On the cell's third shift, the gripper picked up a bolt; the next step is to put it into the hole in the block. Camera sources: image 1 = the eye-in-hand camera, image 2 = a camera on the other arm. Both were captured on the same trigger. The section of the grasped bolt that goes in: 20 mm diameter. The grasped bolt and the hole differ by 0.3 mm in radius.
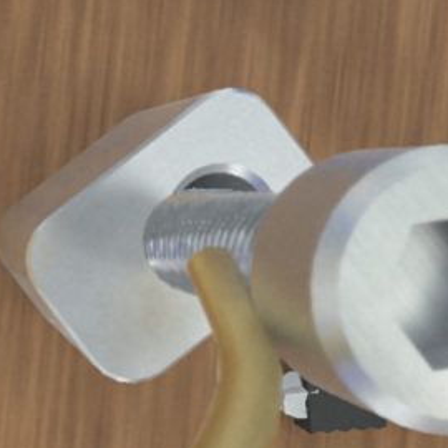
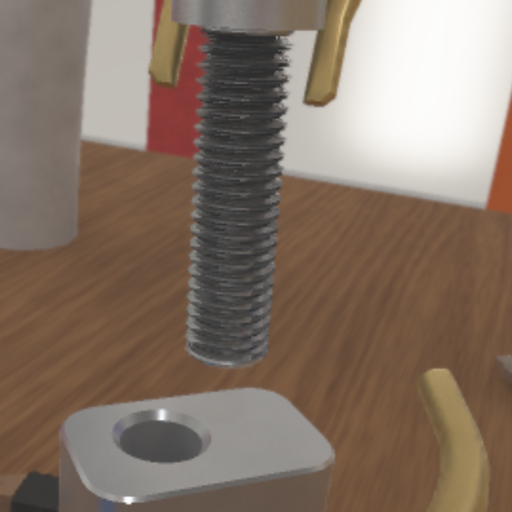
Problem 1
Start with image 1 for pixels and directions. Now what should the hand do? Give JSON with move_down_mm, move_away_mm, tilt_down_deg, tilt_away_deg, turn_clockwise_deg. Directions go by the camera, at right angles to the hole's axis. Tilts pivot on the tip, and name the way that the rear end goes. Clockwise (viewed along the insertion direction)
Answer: {"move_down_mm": -5.0, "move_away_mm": 12.8, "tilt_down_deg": 0, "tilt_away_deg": -2, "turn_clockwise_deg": 0}

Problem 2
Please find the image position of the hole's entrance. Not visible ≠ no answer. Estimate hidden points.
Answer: [222, 220]

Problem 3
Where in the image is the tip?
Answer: [191, 240]

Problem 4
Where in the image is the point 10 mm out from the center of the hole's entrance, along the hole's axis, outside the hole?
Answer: [237, 222]

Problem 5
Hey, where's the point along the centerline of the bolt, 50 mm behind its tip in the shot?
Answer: [297, 260]

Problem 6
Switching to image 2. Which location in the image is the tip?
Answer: [226, 351]

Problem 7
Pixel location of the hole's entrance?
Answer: [161, 435]

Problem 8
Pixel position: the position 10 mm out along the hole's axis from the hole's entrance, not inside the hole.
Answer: [164, 399]

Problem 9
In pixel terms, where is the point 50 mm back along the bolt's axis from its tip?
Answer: [240, 138]

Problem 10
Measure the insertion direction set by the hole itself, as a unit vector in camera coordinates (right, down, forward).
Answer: [-0.08, 0.92, 0.39]

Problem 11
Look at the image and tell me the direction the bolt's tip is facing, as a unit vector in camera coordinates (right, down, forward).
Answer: [-0.05, 0.93, 0.38]

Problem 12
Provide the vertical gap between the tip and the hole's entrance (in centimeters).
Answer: 2.46 cm

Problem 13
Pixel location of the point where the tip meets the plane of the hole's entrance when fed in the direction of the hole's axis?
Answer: [216, 440]

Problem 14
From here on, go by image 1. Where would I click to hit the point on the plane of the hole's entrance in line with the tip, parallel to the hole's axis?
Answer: [159, 233]

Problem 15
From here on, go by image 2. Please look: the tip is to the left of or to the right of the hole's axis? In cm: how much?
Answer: right, 1.38 cm

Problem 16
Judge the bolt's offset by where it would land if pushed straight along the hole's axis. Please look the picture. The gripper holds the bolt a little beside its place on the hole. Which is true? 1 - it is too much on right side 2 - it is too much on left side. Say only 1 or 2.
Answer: 1

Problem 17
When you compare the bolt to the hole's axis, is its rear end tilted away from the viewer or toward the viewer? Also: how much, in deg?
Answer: away, 1°
